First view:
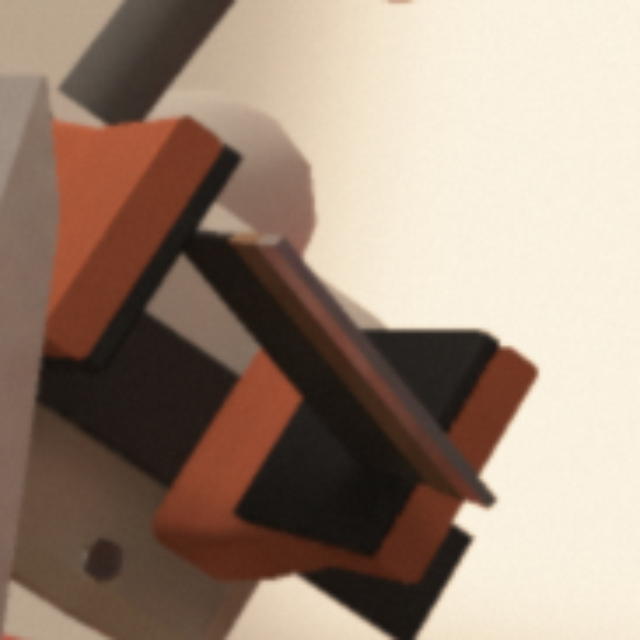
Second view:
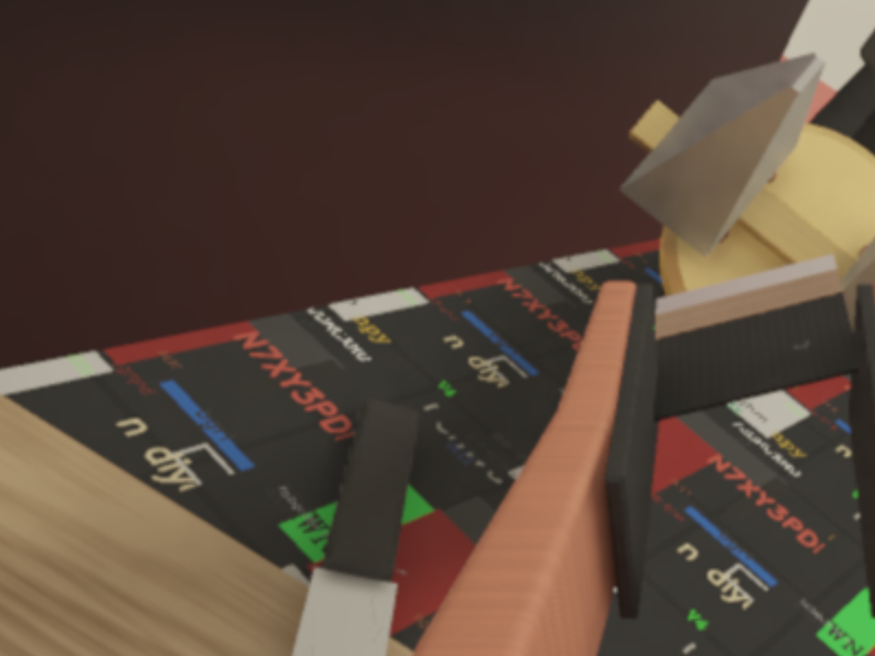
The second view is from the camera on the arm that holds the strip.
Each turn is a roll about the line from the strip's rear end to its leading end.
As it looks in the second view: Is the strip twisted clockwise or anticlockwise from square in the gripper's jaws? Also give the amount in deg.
15° anticlockwise
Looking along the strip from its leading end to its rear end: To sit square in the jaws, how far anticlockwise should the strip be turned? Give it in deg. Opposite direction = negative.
15
